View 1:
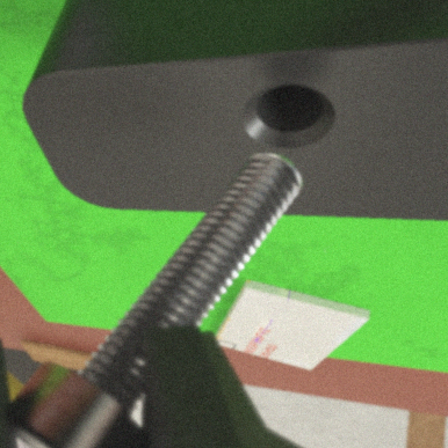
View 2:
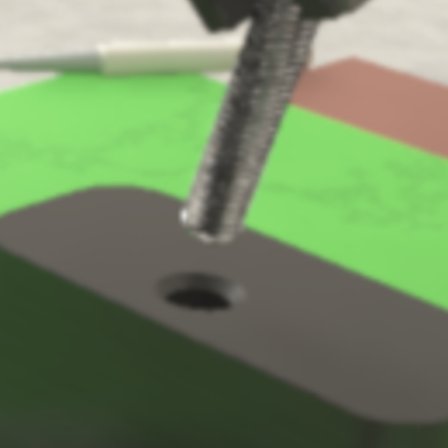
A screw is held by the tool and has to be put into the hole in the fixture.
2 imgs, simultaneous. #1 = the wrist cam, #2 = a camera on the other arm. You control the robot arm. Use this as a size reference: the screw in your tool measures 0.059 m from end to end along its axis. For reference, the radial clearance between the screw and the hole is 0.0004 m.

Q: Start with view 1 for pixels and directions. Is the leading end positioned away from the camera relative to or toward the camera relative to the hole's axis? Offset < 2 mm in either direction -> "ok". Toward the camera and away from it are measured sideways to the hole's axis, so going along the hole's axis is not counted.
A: ok

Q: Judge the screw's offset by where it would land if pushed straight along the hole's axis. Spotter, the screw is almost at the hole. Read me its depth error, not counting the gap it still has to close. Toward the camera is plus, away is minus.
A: -0.7 mm

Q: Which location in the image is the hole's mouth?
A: (287, 118)

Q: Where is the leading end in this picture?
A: (274, 174)

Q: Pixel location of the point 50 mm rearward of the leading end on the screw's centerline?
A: (90, 412)

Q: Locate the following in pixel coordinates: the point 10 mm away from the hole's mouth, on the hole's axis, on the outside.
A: (277, 164)

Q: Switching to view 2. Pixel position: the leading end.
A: (210, 223)

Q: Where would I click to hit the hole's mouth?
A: (199, 291)

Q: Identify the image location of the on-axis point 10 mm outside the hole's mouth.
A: (205, 233)

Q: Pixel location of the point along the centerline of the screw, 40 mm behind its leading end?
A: (286, 17)

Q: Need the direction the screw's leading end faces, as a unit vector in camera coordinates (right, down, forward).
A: [-0.23, 0.70, 0.67]

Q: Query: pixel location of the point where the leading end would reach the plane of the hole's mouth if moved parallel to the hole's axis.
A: (203, 290)

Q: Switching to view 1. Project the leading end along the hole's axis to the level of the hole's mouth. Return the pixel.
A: (286, 121)

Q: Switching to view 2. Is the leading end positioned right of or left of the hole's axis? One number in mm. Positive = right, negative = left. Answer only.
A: +0.6

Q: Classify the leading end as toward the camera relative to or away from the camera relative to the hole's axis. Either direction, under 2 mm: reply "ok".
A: ok

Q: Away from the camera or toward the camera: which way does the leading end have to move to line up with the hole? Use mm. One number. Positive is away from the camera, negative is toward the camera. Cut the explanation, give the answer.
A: -0.4
